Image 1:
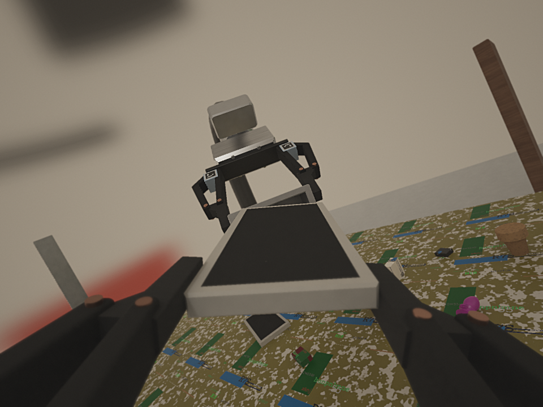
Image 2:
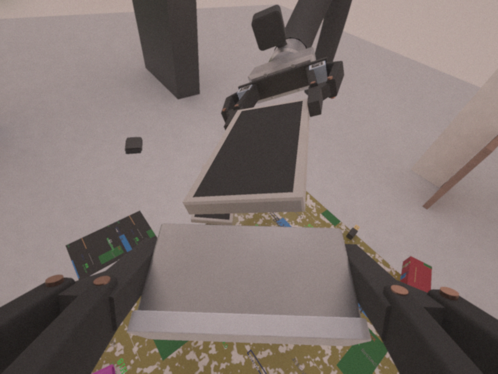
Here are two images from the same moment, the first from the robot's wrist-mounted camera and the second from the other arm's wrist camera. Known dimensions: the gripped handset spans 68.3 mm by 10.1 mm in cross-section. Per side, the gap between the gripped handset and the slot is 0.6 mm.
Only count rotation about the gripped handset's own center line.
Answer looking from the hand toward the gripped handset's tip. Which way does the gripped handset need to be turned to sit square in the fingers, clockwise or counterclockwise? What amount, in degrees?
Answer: Clockwise, 6°
